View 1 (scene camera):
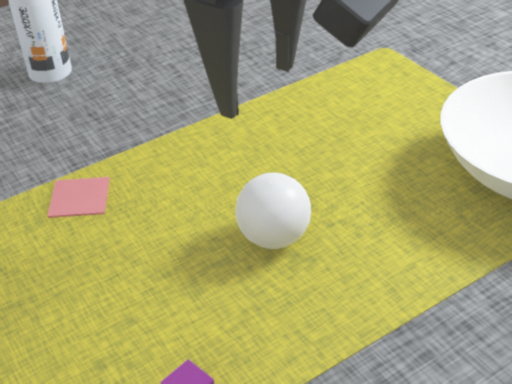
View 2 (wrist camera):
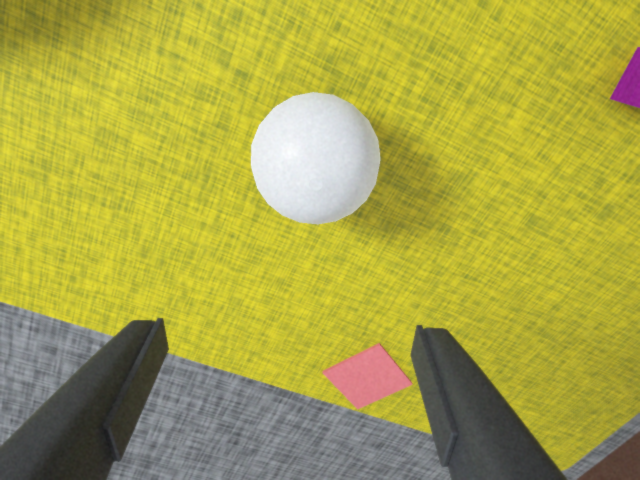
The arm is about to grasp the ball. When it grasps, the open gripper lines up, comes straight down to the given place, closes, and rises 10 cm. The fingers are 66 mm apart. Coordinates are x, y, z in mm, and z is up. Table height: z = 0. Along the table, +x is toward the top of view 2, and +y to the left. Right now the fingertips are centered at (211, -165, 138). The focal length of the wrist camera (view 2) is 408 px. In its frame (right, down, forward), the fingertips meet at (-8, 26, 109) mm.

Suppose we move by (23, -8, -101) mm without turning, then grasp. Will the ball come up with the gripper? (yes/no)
yes

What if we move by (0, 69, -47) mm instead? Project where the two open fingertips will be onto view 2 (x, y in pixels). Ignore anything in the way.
(18, 245) and (200, 251)

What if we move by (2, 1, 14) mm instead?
(141, 370) and (422, 376)

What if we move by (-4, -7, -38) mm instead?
(223, 268) and (409, 274)

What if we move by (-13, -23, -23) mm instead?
(266, 315) and (463, 320)

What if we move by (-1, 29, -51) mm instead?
(134, 242) and (309, 248)

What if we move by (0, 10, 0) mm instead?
(127, 333) and (374, 340)
